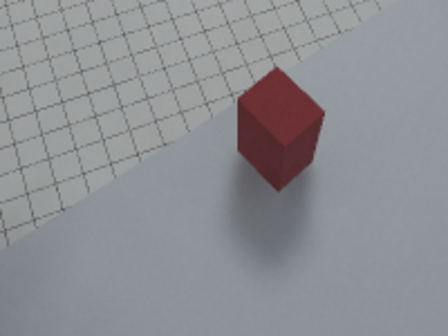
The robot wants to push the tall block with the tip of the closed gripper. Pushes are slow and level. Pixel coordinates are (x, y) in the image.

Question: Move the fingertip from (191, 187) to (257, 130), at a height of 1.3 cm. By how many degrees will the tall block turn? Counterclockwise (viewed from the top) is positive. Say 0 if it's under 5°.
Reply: -42
